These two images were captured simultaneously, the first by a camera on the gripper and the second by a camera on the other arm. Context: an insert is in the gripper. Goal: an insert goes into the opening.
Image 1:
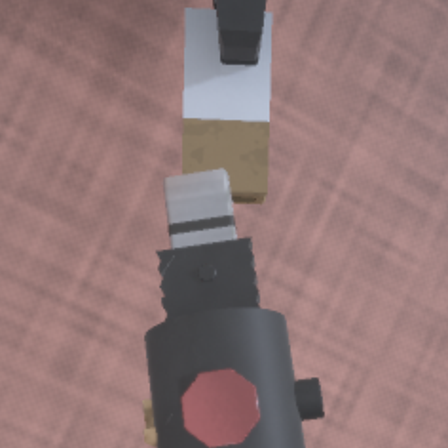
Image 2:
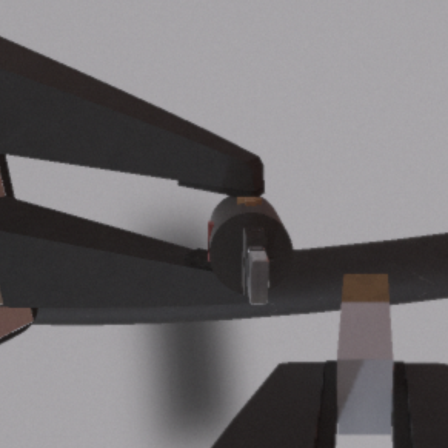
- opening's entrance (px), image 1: (224, 199)
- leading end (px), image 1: (195, 178)
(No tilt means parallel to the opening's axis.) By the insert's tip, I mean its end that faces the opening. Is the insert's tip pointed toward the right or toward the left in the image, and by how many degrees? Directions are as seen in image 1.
Toward the left, 8°
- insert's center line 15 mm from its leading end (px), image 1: (212, 303)
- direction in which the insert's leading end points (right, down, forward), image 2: [0.26, 0.28, -0.92]
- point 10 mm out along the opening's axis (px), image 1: (222, 272)
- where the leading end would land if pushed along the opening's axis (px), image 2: (258, 285)
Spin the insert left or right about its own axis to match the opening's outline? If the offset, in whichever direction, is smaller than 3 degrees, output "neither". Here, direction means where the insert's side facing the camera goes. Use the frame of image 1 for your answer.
right
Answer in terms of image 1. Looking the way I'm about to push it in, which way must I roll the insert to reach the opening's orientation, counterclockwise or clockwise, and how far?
Clockwise, 5°.
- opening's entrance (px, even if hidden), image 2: (365, 305)
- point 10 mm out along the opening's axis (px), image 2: (365, 277)
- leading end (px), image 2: (259, 282)
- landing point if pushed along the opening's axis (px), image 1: (195, 169)
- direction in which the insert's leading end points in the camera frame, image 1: [-0.14, -0.97, 0.21]
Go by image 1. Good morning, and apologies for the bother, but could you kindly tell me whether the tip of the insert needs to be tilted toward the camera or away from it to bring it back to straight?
Toward
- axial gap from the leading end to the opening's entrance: 1.0 mm
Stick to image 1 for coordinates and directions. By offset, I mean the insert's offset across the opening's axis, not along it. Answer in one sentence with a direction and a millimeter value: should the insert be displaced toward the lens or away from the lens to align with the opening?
It should be displaced 16.5 mm away from the lens.
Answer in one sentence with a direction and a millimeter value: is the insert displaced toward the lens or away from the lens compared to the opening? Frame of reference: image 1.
It is displaced 16.5 mm toward the lens.
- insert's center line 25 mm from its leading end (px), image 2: (249, 245)
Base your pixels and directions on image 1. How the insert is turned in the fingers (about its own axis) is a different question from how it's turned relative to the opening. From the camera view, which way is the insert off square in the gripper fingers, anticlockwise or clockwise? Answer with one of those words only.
anticlockwise
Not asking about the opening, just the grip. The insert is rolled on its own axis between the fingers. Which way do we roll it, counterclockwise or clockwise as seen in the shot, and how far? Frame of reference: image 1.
Clockwise, 4°
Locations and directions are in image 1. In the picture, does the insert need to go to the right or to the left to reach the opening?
It needs to go to the right.
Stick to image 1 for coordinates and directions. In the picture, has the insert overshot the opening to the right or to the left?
It has overshot to the left.
